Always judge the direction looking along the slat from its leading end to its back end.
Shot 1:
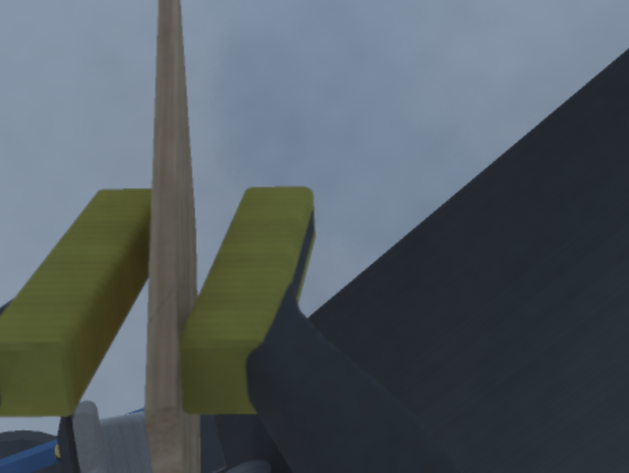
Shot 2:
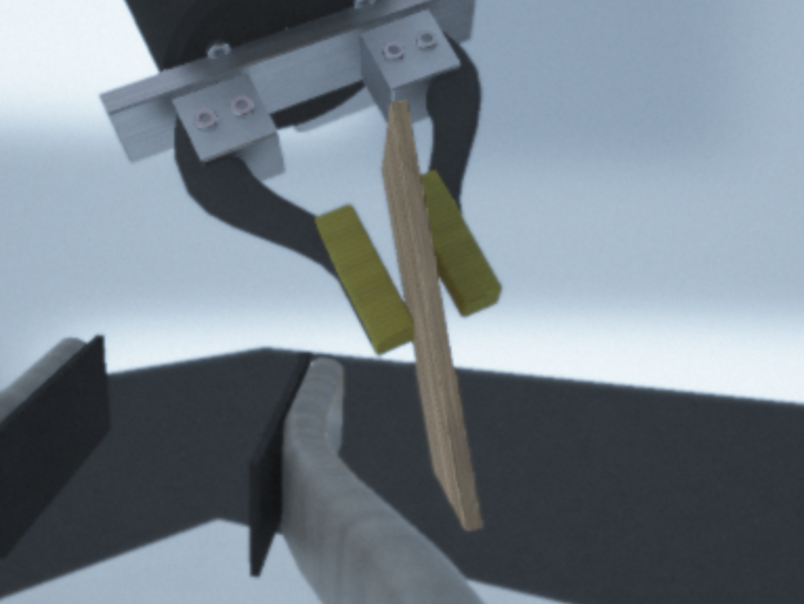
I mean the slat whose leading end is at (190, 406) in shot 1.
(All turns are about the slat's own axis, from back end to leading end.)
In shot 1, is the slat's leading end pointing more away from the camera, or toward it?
away

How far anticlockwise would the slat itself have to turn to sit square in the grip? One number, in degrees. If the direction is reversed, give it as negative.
13.9

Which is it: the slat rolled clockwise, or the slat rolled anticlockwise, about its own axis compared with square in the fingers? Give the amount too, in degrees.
clockwise, 13.9°
